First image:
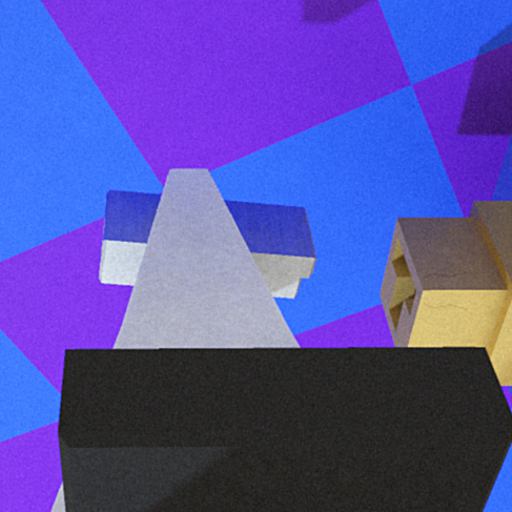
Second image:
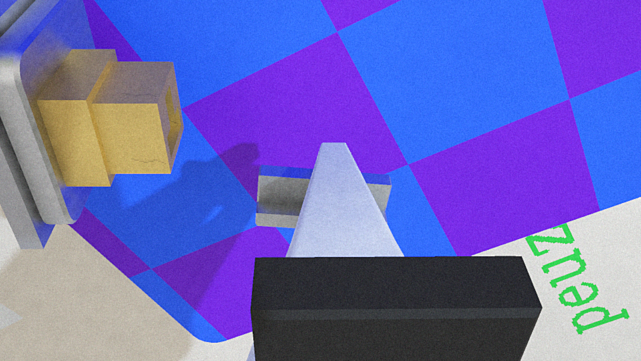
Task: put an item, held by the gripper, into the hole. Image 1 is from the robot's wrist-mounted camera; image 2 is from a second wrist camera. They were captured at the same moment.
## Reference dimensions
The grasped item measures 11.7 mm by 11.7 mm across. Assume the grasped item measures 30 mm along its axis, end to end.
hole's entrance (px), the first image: (399, 292)
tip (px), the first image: (303, 261)
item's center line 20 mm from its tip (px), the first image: (171, 250)
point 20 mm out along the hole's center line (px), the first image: (280, 293)
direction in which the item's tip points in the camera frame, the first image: [0.99, 0.09, 0.09]
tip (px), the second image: (257, 189)
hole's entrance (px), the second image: (171, 117)
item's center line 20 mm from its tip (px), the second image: (343, 196)
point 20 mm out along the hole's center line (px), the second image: (261, 117)
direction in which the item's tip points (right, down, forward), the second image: [-0.99, -0.08, -0.10]
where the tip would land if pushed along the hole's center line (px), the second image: (174, 189)
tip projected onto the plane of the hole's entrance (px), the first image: (428, 261)
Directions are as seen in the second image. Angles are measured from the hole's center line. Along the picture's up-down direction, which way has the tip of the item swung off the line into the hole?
Upward
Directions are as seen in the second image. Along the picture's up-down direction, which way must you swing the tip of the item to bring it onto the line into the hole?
Downward
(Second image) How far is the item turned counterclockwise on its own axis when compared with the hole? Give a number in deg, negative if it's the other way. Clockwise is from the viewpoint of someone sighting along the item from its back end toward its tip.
0
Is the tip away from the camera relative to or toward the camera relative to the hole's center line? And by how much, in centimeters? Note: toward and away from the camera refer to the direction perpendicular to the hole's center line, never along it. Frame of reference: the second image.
0.19 cm away
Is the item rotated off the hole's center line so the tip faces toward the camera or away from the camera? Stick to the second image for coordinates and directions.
toward
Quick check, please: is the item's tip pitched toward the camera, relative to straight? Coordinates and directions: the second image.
Yes
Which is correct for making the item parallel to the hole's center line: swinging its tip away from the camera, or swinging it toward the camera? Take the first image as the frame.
toward
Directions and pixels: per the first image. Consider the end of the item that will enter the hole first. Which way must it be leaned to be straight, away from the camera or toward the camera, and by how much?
Toward the camera, 4°
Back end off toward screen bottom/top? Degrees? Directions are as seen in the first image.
Toward screen top, 5°
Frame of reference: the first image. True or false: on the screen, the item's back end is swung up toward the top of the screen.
True
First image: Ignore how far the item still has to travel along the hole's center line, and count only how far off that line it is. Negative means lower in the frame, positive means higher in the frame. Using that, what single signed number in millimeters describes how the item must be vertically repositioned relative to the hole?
-5.0 mm
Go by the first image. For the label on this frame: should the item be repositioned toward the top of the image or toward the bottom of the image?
Bottom
